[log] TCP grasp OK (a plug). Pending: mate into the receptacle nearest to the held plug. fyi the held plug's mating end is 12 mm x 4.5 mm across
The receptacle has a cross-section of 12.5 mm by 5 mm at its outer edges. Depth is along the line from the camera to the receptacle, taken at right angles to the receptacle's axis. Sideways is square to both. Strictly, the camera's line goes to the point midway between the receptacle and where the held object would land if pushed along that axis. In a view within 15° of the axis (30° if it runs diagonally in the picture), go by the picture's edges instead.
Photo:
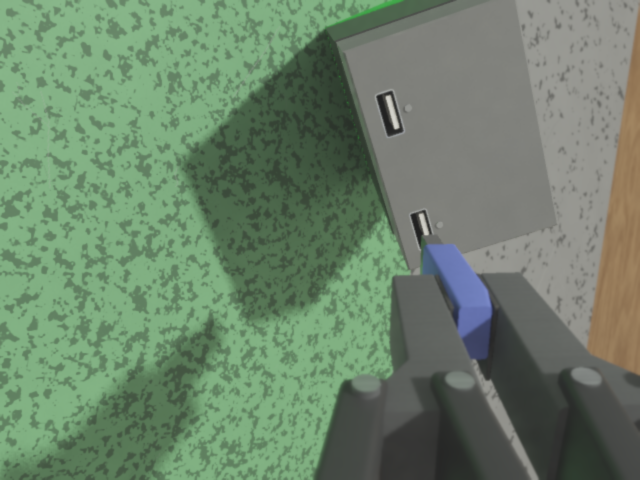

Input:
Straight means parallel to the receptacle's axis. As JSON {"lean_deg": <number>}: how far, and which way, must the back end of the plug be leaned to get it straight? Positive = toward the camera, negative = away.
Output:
{"lean_deg": -3}
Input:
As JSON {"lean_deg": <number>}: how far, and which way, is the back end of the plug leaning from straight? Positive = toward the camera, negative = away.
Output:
{"lean_deg": 3}
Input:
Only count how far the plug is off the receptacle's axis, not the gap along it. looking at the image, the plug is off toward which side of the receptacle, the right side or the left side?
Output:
the left side
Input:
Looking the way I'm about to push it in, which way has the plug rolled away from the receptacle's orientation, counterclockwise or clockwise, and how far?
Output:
Clockwise, 17°.
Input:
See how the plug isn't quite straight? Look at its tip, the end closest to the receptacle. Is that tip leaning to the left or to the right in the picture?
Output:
Left
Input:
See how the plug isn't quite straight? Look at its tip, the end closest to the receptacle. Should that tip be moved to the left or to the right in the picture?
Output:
Right
